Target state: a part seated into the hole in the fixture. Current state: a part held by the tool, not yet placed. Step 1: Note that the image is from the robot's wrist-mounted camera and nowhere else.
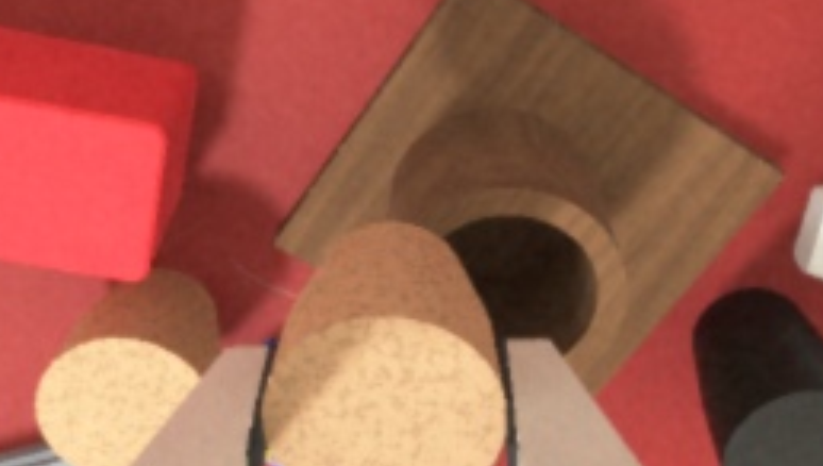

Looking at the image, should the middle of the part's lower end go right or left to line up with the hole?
right
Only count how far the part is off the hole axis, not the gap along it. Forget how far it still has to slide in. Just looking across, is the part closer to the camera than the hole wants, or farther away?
closer
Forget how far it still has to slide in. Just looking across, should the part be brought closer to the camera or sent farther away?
farther away
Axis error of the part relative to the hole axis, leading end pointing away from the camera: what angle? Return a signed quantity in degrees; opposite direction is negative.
-1
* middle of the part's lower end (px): (391, 286)
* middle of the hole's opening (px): (505, 297)
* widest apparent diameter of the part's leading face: 146 px
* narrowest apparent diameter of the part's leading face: 124 px
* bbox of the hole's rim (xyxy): [413, 215, 598, 374]
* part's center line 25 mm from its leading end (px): (385, 395)
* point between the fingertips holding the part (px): (388, 358)
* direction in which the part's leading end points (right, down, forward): [-0.01, -0.37, 0.93]
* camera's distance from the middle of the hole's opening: 18.4 cm
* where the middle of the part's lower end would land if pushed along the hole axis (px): (392, 252)
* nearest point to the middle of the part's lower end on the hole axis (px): (510, 333)
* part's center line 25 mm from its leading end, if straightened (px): (387, 391)
